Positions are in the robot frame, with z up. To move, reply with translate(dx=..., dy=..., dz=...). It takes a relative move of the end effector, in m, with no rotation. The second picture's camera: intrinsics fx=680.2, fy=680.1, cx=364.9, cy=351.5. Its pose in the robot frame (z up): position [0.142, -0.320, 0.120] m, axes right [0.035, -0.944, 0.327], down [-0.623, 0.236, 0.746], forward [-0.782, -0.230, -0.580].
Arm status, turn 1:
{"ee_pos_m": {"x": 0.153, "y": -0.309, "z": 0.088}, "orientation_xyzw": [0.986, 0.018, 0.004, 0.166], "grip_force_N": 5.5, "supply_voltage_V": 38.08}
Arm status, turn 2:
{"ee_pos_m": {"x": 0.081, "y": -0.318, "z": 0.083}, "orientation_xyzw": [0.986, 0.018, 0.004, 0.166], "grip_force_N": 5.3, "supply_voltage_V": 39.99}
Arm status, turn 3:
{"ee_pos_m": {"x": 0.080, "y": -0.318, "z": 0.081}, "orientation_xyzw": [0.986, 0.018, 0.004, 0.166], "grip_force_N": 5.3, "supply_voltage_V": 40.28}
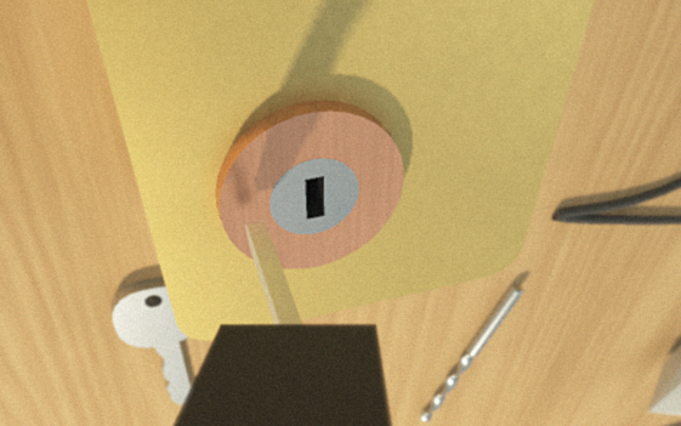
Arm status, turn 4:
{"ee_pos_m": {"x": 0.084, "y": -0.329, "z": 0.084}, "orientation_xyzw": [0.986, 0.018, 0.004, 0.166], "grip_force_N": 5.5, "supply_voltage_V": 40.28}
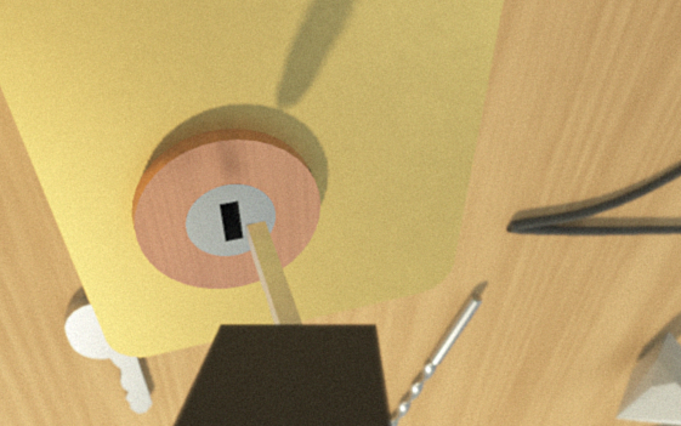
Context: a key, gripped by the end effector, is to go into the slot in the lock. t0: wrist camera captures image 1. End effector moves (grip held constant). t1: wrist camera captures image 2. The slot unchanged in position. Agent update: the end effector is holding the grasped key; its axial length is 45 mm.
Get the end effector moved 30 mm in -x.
translate(dx=-0.030, dy=0.000, dz=0.000)
